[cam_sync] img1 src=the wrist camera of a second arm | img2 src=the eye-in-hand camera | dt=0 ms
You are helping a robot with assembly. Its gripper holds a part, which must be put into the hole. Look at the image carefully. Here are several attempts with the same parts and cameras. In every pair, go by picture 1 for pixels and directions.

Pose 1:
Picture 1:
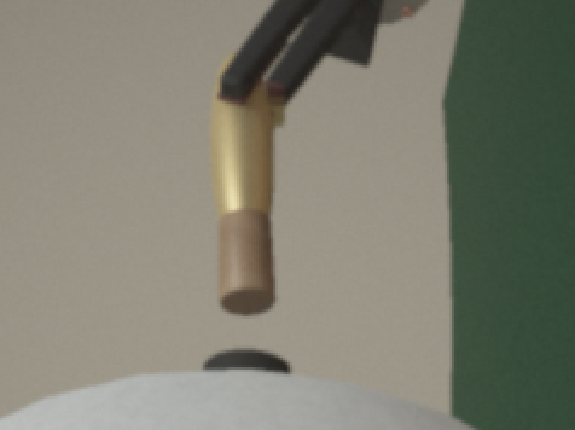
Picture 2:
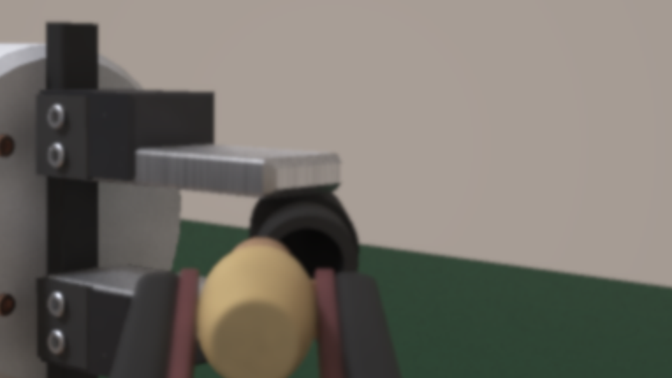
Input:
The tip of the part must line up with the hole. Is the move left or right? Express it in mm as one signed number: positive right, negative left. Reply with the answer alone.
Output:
0.5

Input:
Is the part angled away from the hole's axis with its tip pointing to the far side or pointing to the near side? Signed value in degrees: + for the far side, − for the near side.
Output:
0

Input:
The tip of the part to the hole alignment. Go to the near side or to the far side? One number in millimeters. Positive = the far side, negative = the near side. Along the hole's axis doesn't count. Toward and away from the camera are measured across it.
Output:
8.1
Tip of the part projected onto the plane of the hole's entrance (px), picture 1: (245, 350)
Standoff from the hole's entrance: 10.7 mm

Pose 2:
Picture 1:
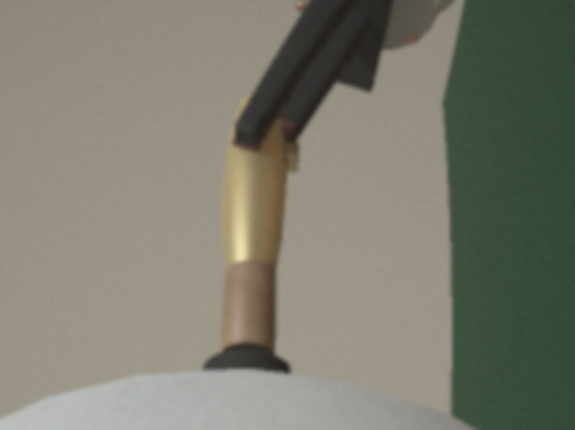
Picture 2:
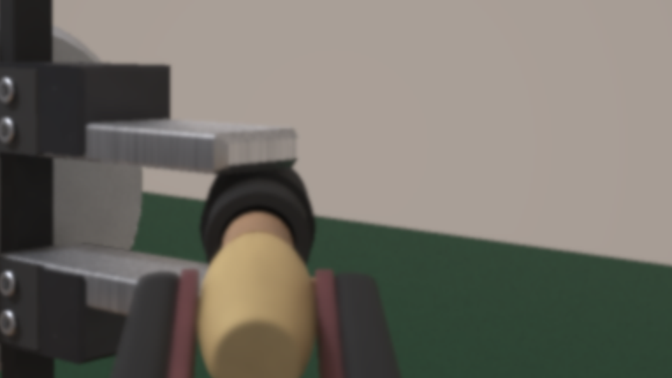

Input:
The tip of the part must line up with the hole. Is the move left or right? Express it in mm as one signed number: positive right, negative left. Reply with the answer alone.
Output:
0.0

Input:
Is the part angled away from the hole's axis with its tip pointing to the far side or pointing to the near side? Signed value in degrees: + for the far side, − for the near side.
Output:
0

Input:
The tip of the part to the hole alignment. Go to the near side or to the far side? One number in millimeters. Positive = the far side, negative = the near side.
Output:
0.0
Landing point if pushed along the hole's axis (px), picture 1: (247, 367)
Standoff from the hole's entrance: 3.1 mm

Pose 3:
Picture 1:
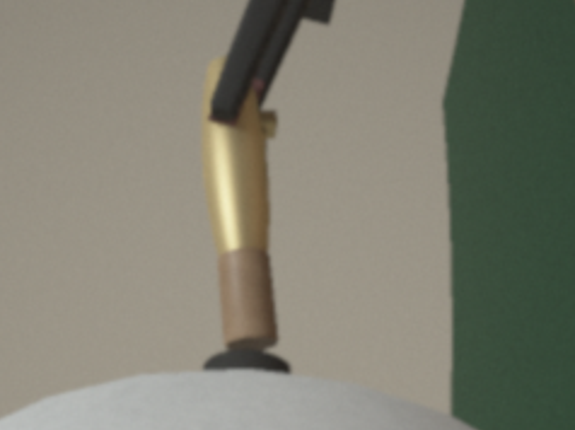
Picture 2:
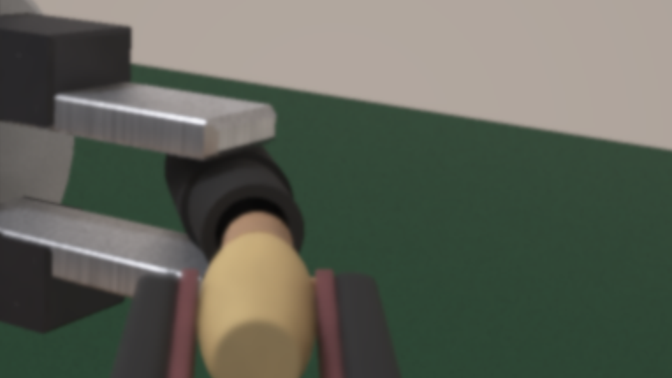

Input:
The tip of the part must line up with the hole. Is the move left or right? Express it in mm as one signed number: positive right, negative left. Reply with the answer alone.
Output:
-0.7

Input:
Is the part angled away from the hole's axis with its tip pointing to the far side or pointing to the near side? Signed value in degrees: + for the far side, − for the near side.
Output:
10
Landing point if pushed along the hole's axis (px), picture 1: (250, 368)
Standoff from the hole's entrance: 5.4 mm
